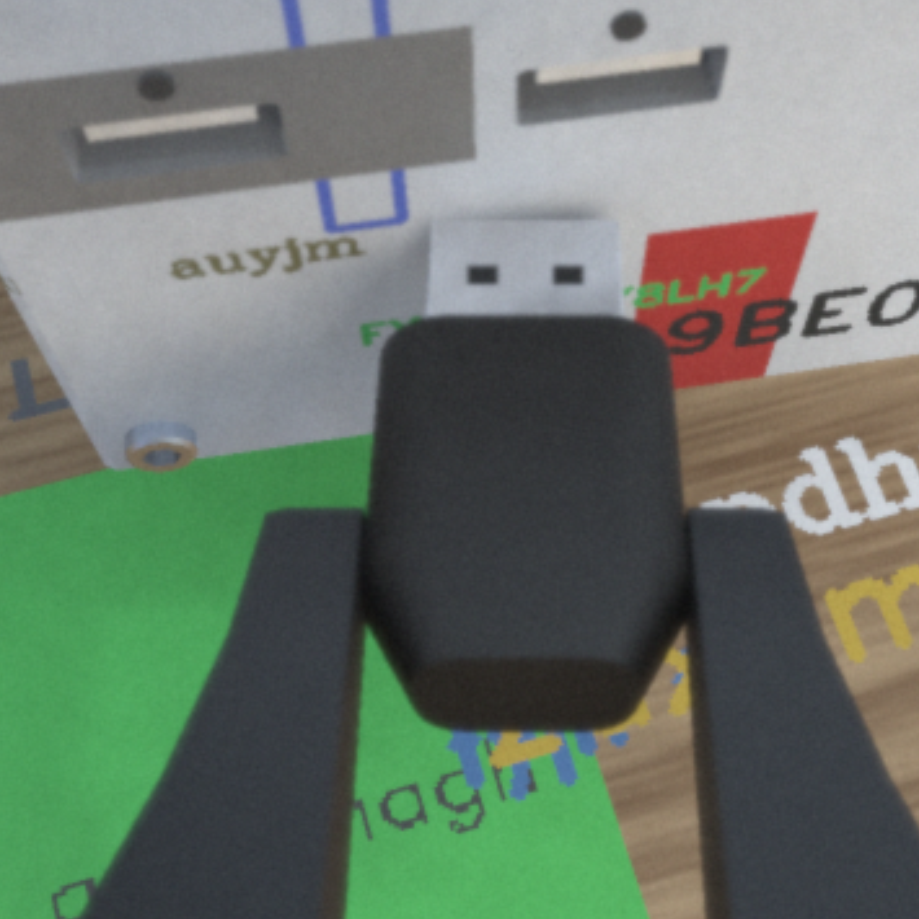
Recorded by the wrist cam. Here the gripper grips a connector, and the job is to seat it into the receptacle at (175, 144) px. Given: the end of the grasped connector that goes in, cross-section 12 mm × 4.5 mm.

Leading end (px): (525, 245)
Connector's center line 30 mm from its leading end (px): (525, 611)
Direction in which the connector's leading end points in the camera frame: [0.00, -0.78, 0.63]
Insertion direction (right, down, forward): [-0.17, -0.91, 0.37]
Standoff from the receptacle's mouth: 0.0017 m
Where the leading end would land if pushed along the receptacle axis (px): (521, 223)
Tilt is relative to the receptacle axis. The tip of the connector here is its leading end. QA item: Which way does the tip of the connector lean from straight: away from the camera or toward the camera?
The tip leans 17° away from the camera.
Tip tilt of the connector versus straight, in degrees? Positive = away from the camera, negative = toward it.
+17°
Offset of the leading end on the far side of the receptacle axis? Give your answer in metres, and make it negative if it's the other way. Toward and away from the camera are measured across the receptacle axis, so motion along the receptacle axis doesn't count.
0.0125
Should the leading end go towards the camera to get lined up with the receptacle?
Yes
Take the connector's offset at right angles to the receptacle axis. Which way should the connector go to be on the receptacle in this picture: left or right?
left
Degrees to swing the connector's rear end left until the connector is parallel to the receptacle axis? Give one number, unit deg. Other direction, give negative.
-9
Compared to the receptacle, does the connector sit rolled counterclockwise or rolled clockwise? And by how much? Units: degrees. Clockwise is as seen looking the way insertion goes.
Clockwise, 1°
